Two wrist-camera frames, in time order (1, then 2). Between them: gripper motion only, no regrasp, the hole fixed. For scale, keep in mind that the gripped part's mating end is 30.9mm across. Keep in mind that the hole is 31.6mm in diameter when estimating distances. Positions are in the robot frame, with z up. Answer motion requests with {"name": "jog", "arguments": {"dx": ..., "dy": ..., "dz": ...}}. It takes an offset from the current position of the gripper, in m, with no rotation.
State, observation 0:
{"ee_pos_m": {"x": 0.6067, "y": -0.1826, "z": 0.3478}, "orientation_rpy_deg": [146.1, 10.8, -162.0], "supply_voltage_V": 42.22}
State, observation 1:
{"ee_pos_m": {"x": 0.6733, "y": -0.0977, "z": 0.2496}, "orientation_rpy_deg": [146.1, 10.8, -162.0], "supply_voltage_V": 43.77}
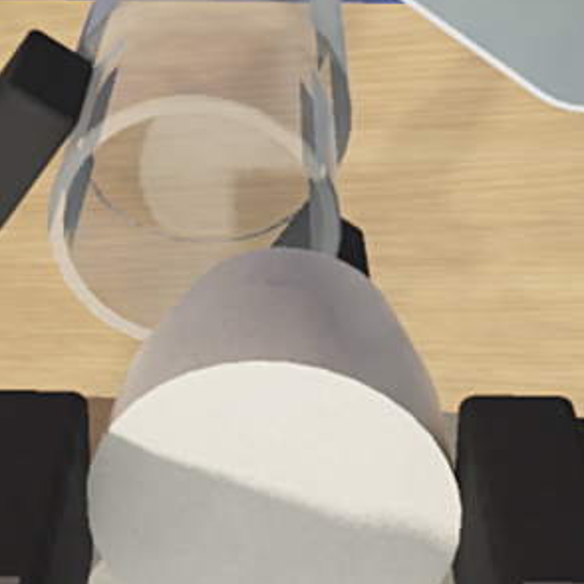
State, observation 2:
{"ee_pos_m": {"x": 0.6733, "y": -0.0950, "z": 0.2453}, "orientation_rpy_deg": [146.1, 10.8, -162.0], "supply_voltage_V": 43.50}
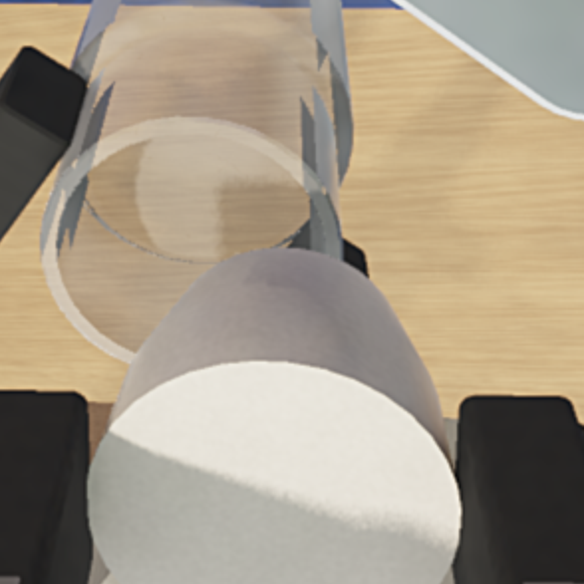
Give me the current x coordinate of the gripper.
0.6733
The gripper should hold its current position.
{"name": "jog", "arguments": {"dx": 0.0000, "dy": 0.0000, "dz": 0.0000}}
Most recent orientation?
[146.1, 10.8, -162.0]
